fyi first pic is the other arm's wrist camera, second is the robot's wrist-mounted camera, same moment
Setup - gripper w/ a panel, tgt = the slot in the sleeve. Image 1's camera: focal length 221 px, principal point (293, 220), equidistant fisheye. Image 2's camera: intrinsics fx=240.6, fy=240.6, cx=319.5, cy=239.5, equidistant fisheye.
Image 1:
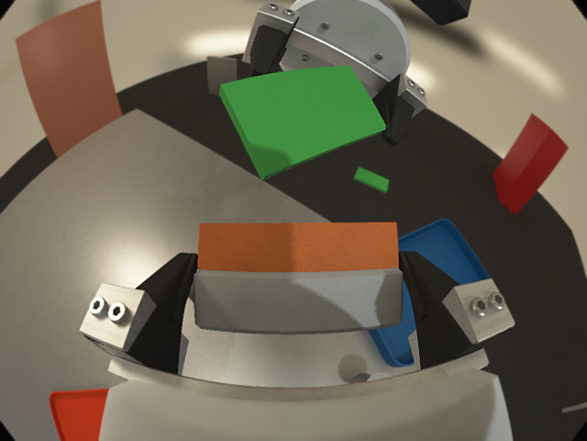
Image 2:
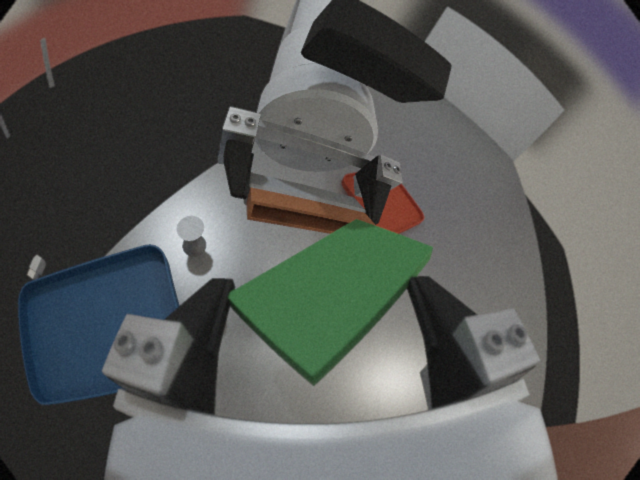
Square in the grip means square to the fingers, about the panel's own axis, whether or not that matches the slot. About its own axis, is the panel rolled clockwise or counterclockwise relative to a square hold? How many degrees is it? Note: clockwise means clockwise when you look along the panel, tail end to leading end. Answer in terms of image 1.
counterclockwise, 4°

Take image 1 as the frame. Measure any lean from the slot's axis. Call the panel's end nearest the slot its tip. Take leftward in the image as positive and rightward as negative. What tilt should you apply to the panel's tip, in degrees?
24°

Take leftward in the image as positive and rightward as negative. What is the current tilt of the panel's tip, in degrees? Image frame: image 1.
-24°

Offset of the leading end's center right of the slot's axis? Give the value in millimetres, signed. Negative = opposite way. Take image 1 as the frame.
15.5

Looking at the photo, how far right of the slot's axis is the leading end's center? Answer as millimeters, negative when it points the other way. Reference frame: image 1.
15.5

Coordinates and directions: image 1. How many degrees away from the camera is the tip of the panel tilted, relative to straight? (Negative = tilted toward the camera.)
20°

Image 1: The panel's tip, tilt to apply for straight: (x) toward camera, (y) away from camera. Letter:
x

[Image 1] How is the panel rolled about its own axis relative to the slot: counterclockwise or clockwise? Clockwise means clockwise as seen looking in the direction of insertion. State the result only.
counterclockwise
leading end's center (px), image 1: (337, 148)
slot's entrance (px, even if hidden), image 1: (299, 225)
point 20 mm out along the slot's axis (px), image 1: (298, 173)
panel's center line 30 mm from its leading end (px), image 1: (303, 87)
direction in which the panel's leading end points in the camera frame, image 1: [0.45, 0.89, 0.10]
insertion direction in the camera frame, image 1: [0.01, 0.98, -0.18]
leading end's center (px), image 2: (303, 255)
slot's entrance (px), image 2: (318, 222)
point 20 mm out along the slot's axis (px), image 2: (330, 245)
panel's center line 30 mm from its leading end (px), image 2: (369, 290)
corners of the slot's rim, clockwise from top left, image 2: (253, 204), (373, 228), (368, 238), (250, 217)
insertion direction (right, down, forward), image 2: [-0.28, -0.56, 0.78]
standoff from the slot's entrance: 30.9 mm
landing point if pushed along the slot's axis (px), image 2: (289, 216)
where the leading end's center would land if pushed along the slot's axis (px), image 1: (342, 224)
